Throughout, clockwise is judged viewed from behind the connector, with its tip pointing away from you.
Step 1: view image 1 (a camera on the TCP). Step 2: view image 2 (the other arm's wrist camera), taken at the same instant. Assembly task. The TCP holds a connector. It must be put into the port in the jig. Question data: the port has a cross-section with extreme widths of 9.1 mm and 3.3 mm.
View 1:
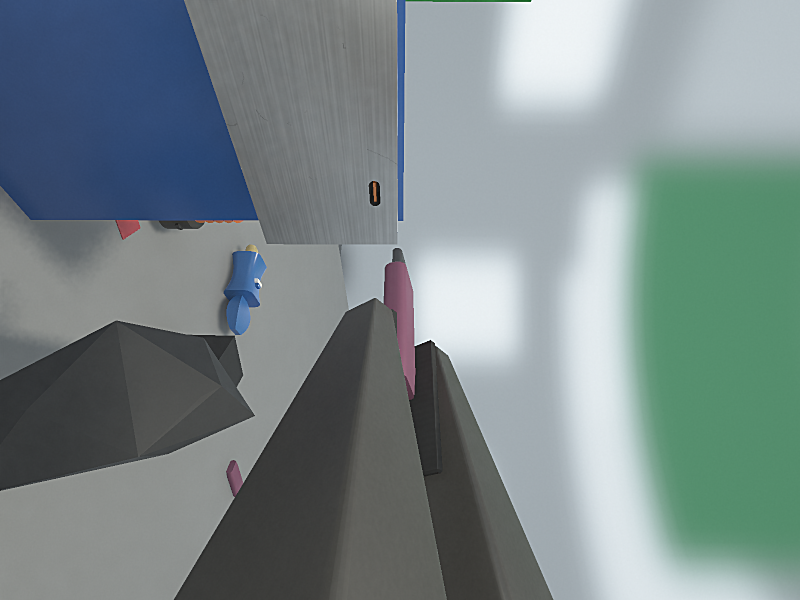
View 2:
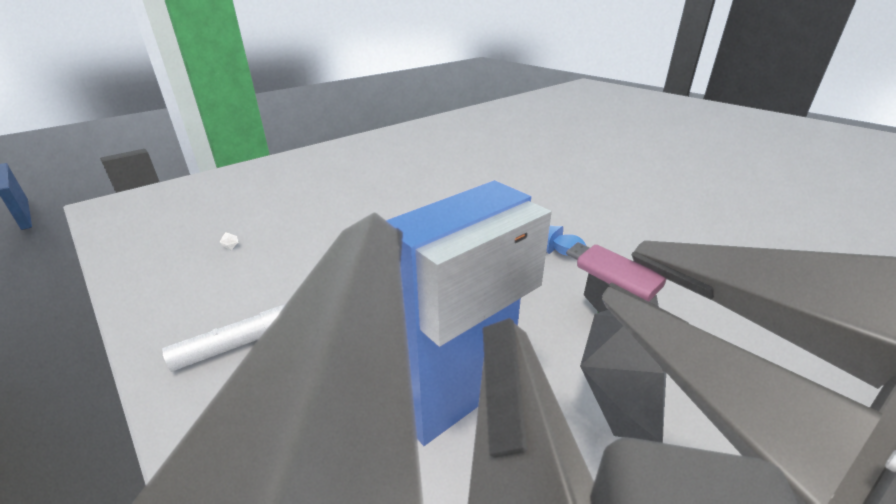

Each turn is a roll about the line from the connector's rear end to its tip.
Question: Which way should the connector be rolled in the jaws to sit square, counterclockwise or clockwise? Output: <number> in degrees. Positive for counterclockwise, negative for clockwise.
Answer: +25
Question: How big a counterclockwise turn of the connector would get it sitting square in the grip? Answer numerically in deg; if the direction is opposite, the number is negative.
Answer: +25
